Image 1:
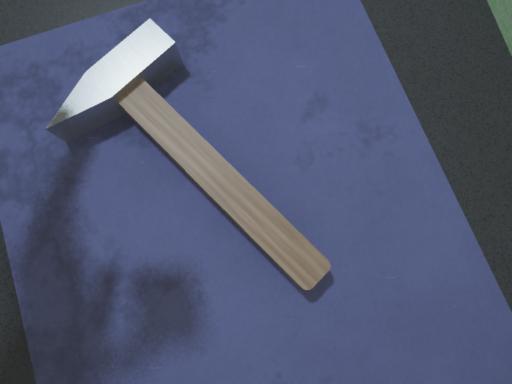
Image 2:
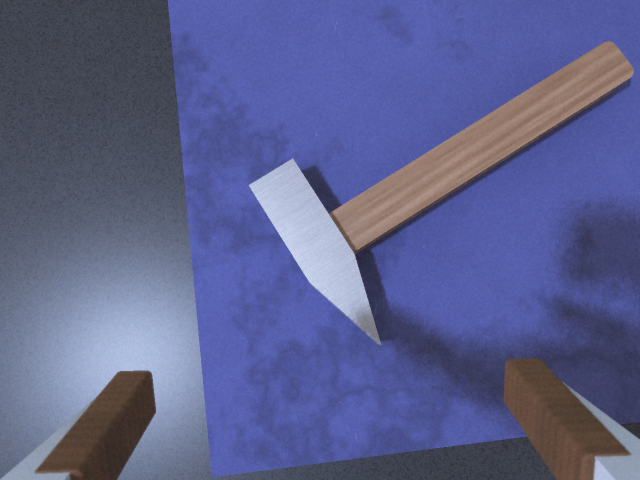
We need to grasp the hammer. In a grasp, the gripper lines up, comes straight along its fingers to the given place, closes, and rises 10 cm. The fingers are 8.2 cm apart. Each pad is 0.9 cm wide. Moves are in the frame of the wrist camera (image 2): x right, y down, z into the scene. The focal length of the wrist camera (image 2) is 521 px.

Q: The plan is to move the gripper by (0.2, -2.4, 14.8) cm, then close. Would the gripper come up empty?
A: Yes.

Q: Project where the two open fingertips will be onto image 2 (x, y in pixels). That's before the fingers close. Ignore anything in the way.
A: (248, 262) and (405, 256)

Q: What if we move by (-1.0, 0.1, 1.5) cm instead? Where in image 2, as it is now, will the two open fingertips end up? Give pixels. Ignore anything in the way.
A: (135, 379) and (445, 369)
